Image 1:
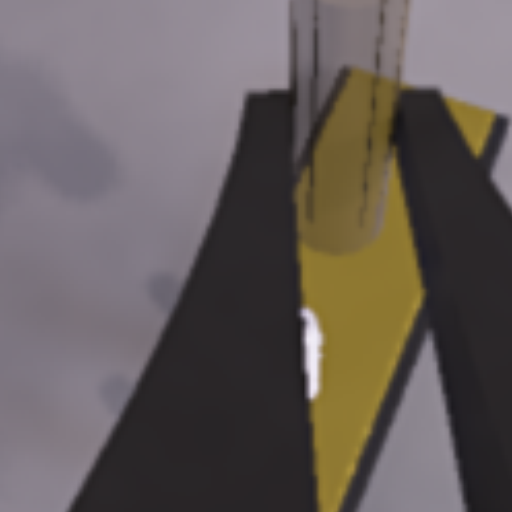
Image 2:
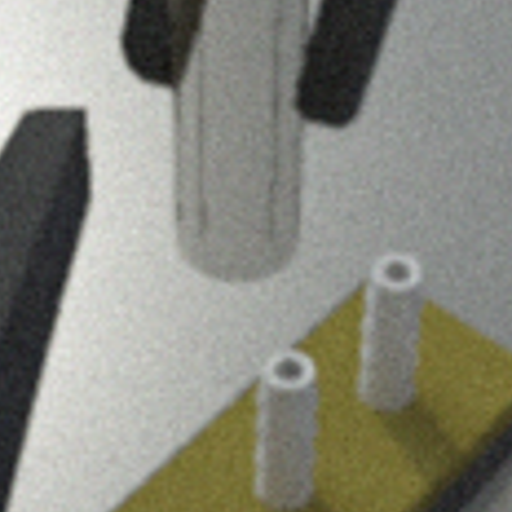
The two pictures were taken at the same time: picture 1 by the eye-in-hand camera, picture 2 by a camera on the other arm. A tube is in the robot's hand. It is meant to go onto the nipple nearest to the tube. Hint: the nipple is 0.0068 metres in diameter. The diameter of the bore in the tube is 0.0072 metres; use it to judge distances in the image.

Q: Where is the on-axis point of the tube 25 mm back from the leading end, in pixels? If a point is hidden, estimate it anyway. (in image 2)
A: (239, 55)
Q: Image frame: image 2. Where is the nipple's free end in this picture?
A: (289, 370)
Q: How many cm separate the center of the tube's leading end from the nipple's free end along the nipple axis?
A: 2.40 cm
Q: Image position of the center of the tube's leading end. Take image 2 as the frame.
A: (237, 237)
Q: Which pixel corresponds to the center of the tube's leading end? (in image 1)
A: (335, 214)
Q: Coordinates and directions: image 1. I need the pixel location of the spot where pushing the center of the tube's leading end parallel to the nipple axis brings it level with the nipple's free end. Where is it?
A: (330, 298)
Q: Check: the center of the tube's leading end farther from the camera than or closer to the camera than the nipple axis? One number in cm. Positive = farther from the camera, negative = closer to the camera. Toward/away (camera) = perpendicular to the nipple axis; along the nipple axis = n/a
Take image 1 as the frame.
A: 0.43
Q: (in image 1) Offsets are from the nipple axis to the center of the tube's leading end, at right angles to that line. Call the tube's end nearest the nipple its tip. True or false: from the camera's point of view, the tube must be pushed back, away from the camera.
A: False
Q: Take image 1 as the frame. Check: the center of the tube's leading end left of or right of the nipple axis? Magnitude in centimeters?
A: Right, 0.45 cm
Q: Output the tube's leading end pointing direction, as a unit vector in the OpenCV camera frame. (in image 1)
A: [0.01, 0.54, 0.84]
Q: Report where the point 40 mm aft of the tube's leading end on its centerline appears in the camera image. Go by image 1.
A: (348, 27)
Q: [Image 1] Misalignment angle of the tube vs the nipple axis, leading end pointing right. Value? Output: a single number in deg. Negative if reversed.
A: 0.0
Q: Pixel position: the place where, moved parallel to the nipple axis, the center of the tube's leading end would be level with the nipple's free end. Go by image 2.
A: (236, 386)
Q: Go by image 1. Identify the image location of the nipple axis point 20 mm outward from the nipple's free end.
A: (298, 256)
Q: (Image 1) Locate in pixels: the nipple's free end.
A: (296, 323)
